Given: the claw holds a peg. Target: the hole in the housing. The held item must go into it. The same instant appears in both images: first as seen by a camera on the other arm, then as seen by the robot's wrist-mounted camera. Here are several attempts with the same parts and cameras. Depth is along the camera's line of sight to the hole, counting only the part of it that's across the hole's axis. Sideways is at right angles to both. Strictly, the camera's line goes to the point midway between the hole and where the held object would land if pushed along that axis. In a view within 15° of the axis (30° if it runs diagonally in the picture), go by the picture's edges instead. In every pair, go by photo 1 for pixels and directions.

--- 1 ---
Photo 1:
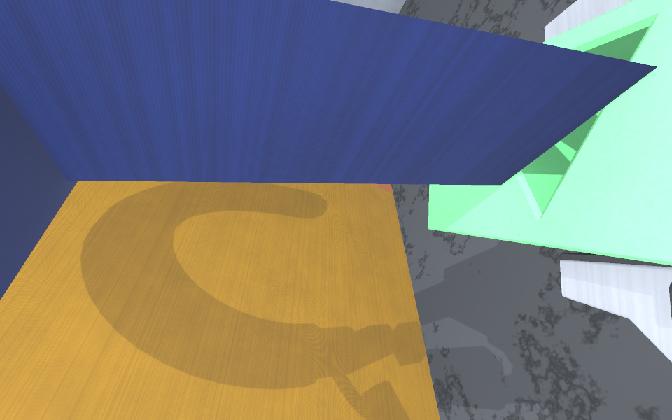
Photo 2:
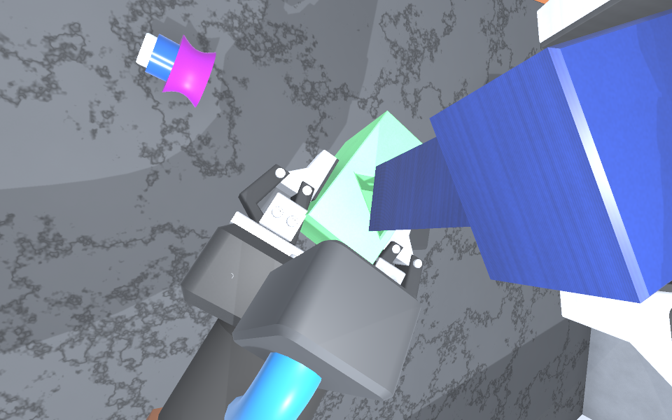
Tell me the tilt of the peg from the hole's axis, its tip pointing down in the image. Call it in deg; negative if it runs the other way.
-1
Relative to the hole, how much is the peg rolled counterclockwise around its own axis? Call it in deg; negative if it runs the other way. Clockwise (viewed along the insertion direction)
-30
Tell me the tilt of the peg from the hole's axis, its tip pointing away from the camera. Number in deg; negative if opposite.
0
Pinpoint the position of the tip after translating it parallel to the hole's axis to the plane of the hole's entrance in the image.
(542, 101)

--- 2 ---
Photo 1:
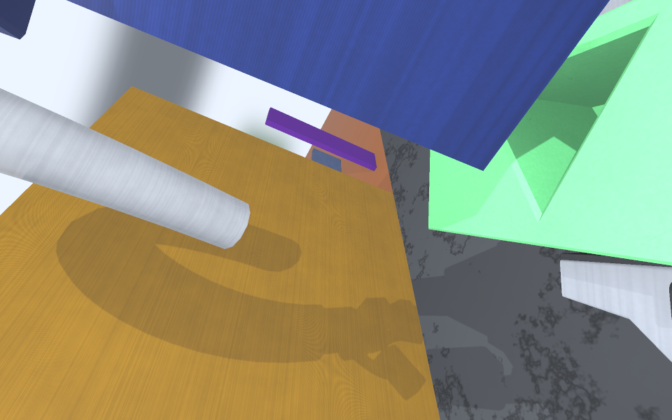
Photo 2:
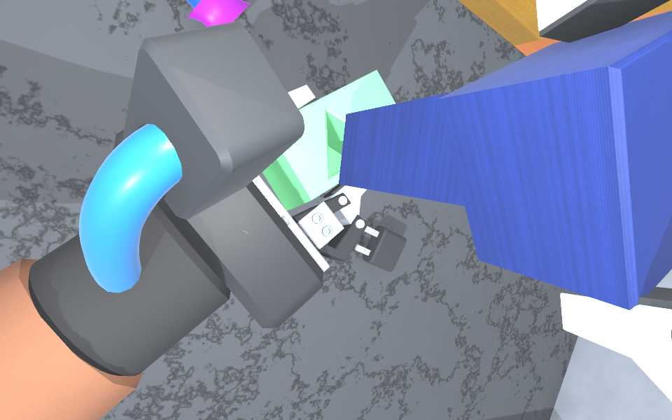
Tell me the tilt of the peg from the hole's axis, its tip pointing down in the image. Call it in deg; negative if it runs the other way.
14
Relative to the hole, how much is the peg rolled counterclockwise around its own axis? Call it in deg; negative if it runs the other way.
-4
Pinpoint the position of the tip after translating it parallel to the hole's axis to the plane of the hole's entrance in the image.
(544, 80)

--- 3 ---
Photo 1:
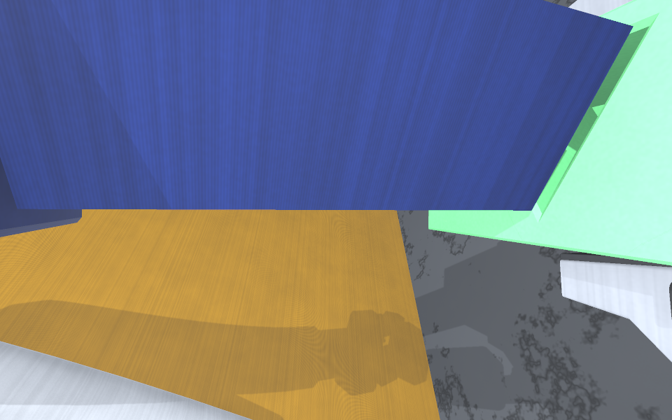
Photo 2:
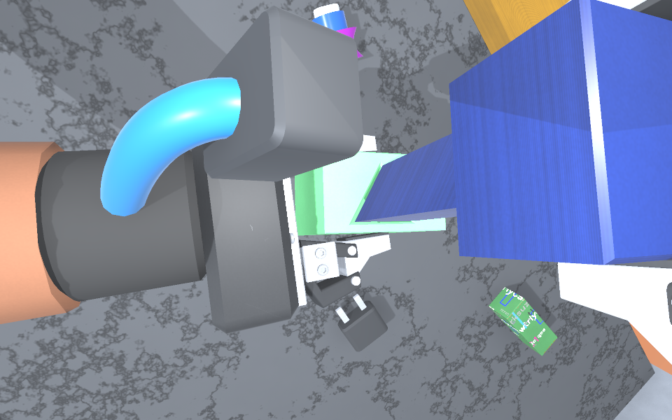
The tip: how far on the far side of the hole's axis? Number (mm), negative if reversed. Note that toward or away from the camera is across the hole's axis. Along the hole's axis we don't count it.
0
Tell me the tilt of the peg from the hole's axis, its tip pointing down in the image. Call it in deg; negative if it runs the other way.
0
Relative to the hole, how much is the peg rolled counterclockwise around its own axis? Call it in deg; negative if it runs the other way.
0
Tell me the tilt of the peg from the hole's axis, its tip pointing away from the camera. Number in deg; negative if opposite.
0
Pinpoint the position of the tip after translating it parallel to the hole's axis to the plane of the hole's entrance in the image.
(541, 115)

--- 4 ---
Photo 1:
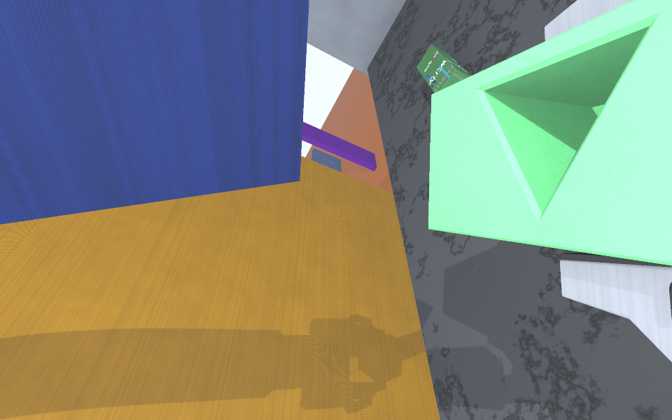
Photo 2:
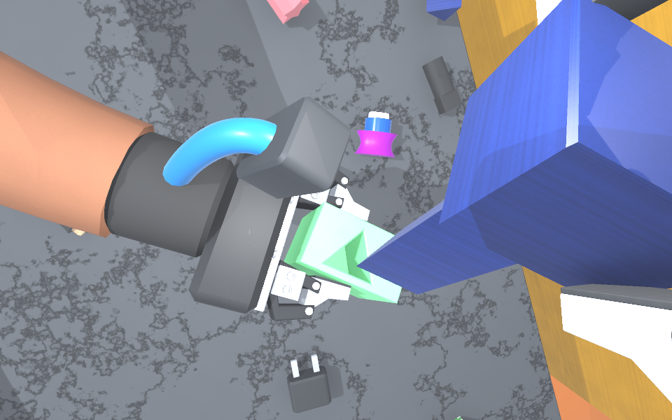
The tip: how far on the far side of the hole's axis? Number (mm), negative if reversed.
3
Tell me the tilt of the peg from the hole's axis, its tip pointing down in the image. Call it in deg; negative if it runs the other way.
-7
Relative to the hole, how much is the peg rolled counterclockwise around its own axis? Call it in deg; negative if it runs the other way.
-2
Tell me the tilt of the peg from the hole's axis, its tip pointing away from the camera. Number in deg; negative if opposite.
8
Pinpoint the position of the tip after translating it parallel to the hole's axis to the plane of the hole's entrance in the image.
(535, 95)

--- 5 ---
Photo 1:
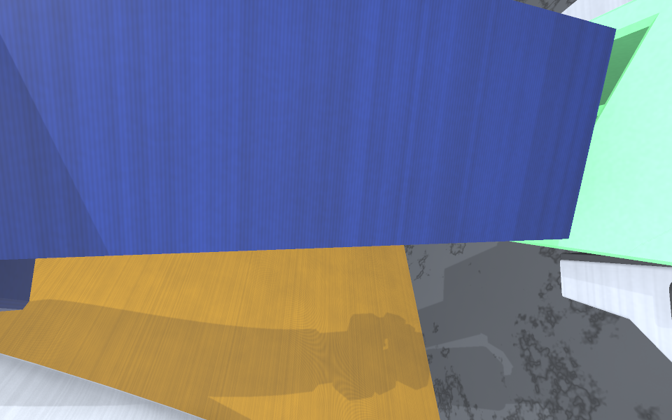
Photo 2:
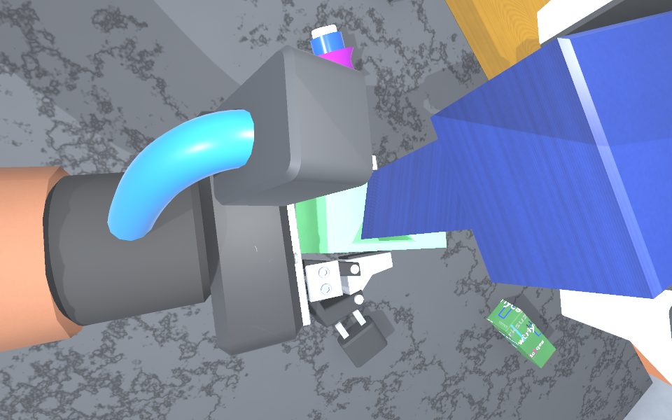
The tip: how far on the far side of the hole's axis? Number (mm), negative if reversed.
-5
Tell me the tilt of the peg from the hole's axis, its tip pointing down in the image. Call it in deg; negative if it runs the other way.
0
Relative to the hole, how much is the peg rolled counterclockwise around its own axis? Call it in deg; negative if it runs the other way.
19
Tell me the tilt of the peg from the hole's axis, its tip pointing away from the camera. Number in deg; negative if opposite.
0
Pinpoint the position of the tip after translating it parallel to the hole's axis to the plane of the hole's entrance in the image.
(557, 140)

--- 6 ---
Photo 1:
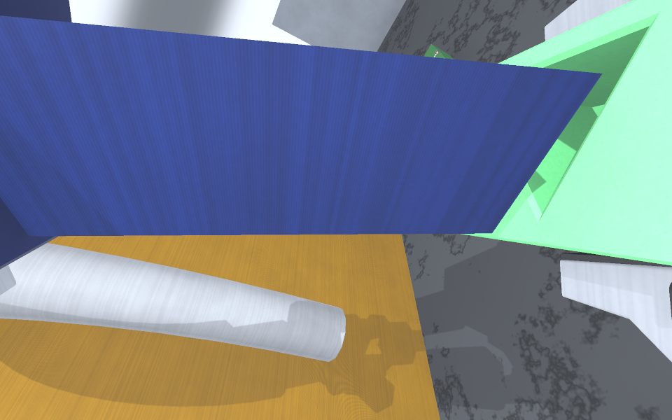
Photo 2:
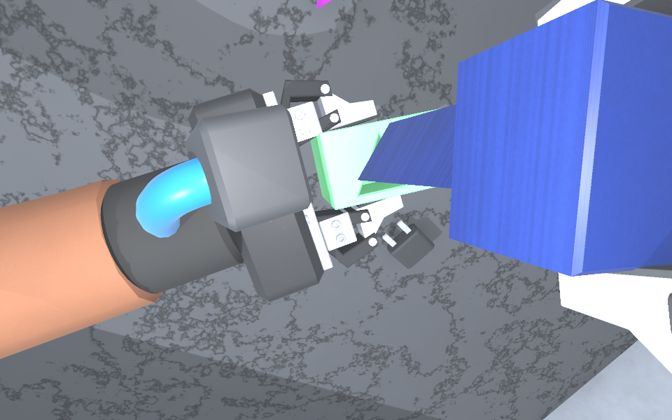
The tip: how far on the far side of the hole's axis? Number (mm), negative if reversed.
-2
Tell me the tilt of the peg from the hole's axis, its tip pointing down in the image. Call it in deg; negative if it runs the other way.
-3
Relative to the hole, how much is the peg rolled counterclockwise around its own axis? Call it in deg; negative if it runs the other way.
-13
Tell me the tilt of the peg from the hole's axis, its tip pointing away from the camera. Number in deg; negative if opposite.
-9
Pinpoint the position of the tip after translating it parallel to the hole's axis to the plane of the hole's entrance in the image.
(545, 141)
